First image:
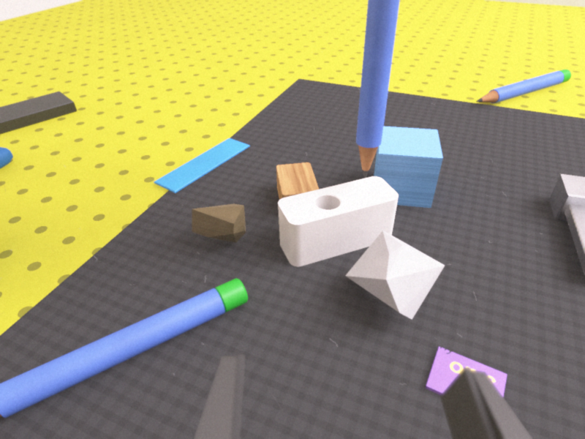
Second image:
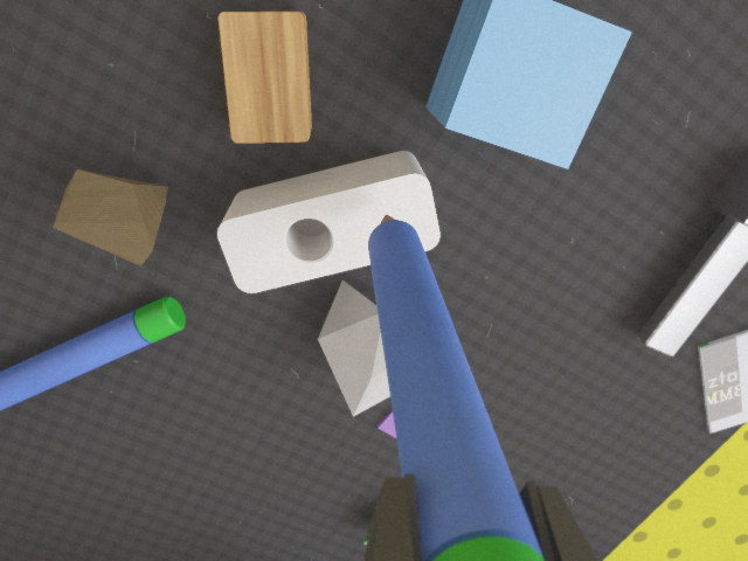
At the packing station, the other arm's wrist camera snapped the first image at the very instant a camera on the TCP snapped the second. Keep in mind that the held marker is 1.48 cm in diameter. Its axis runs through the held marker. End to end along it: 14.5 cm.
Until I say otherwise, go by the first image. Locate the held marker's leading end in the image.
(364, 177)
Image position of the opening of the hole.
(327, 201)
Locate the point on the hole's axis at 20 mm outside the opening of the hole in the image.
(328, 173)
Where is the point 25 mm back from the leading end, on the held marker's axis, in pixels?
(368, 141)
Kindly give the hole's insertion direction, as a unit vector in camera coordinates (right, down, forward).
[0.02, 0.78, 0.63]
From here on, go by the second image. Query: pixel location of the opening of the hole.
(308, 240)
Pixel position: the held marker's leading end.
(386, 216)
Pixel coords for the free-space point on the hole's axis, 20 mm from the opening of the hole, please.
(306, 264)
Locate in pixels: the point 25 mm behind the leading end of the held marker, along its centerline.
(394, 245)
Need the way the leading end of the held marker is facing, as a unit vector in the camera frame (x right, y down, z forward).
[-0.07, -0.42, 0.91]
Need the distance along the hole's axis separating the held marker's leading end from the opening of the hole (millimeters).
7.9 mm
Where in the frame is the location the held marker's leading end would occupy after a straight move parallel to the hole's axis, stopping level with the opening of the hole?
(384, 209)
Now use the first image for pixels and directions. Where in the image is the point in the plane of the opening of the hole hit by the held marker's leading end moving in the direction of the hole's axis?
(363, 187)
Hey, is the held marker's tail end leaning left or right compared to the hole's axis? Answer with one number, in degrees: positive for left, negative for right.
0.0
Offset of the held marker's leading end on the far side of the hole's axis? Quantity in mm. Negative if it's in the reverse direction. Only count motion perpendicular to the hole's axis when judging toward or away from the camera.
17.3
